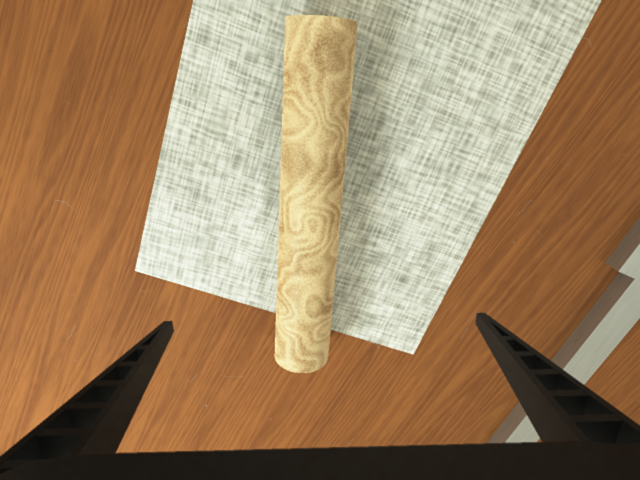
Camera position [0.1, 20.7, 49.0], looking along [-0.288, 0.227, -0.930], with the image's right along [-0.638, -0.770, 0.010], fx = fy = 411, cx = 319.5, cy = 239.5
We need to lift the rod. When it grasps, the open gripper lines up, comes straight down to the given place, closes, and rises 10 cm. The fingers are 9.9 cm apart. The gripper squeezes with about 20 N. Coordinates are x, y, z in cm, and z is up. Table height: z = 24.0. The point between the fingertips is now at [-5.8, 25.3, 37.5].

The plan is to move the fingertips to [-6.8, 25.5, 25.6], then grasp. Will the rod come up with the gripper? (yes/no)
yes

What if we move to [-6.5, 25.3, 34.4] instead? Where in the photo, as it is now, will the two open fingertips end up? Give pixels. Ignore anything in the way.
[208, 295] and [455, 288]

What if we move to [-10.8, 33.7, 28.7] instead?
[184, 374] and [347, 370]

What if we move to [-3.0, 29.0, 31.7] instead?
[112, 259] and [328, 253]

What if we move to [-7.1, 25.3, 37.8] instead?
[200, 358] and [501, 350]
